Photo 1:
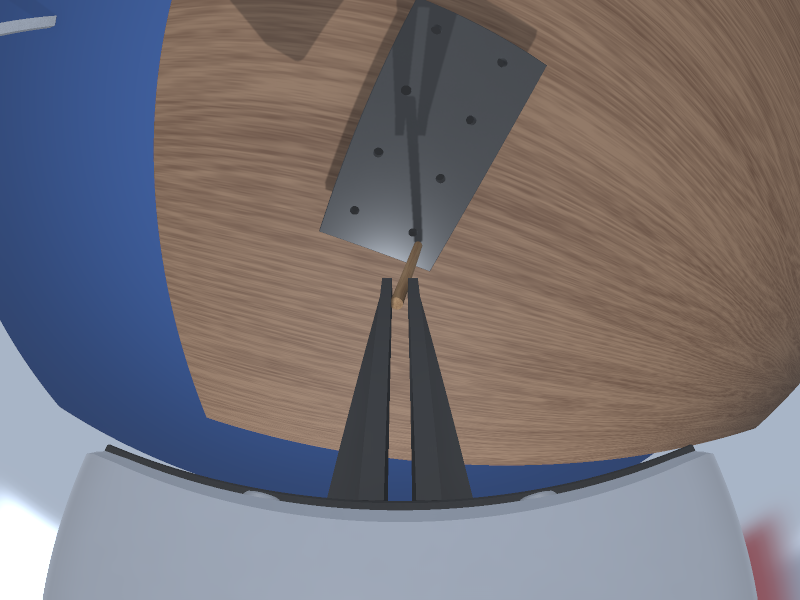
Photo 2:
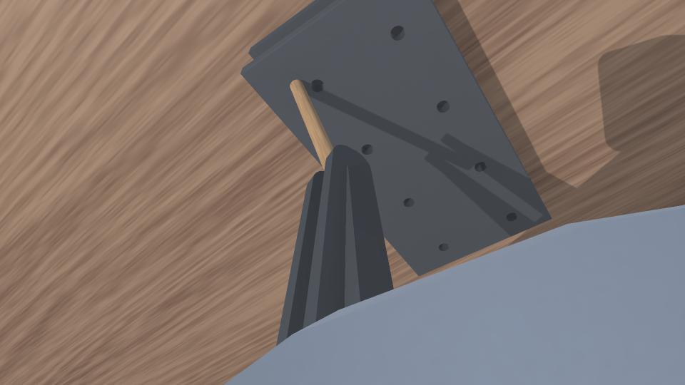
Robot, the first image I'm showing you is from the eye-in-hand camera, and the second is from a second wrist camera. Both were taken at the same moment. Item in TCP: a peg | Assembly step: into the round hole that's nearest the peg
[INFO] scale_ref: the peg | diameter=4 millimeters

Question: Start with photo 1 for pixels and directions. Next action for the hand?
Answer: Tilt the peg's rear end 8 degrees right and 12 degrees away from the camera, pivoting on its tip. Move the peg 2 mm left and 6 mm towards the camera. Then push it straight in.
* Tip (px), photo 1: [418, 245]
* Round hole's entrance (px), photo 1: [412, 232]
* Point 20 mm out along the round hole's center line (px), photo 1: [414, 254]
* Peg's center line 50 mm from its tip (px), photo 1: [400, 291]
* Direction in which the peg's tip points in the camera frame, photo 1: [0.16, -0.46, 0.88]
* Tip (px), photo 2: [296, 85]
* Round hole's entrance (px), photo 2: [317, 85]
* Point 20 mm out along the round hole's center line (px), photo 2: [314, 118]
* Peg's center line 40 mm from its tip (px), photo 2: [325, 152]
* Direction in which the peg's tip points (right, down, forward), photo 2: [-0.24, -0.57, 0.79]
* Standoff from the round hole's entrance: 2 mm
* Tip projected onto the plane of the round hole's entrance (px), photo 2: [297, 82]
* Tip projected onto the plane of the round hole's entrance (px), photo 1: [417, 243]
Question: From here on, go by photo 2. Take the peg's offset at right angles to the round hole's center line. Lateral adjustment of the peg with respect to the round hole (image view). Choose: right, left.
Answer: Right
